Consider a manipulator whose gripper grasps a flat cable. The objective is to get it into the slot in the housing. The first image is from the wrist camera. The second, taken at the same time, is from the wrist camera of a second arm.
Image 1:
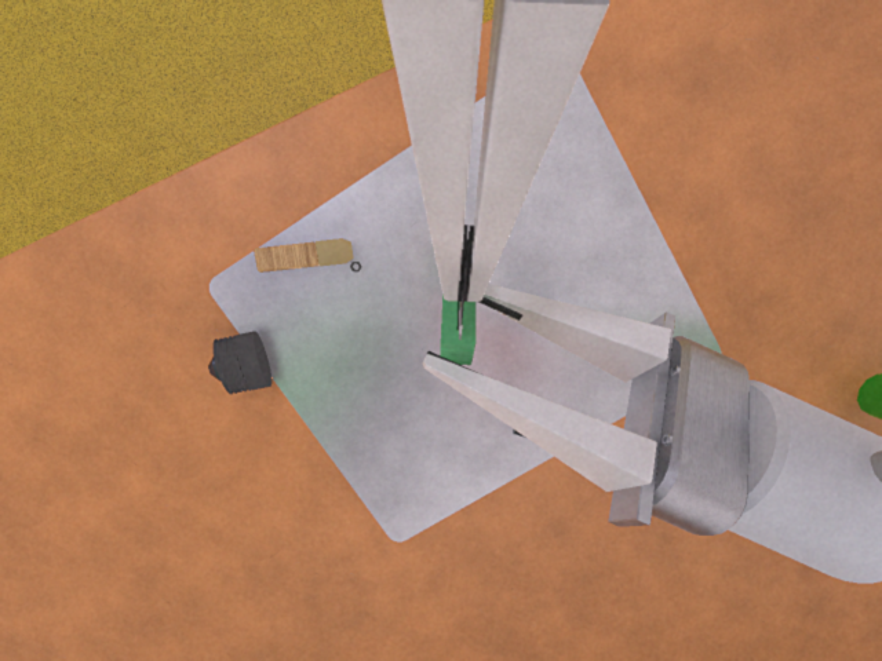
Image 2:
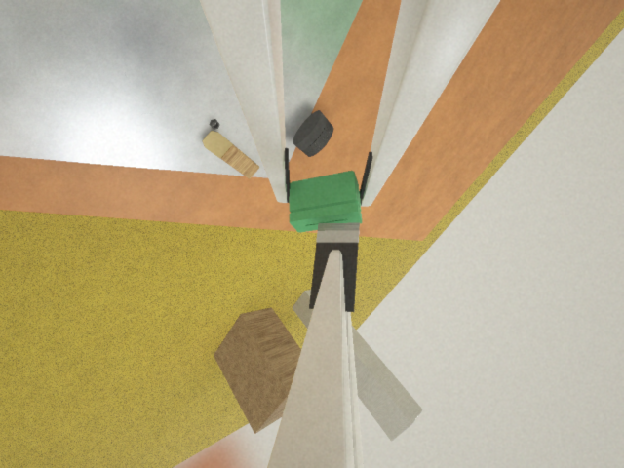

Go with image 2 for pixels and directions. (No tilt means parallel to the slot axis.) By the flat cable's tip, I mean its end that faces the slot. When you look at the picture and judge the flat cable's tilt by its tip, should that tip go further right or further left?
The tip should go further left.

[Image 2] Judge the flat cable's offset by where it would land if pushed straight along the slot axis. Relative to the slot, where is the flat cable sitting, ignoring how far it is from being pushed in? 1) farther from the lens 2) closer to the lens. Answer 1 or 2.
2

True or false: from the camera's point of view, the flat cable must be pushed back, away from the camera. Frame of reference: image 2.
True

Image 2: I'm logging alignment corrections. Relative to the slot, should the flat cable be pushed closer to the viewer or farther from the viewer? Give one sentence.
It should be pushed farther from the viewer.

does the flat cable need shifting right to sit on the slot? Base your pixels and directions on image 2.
no
